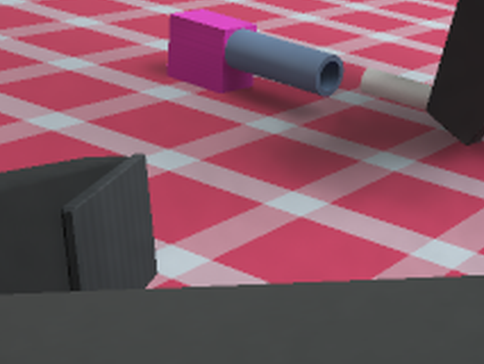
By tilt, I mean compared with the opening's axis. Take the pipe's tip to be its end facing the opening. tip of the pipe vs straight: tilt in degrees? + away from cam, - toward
-16°
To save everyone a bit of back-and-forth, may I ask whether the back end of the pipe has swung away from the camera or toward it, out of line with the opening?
Away
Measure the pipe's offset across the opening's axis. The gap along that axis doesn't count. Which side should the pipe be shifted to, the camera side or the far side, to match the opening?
The camera side, 3 mm.
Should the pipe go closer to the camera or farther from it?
Closer
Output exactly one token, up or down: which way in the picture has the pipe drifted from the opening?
up
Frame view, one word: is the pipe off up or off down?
up
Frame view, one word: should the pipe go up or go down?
down
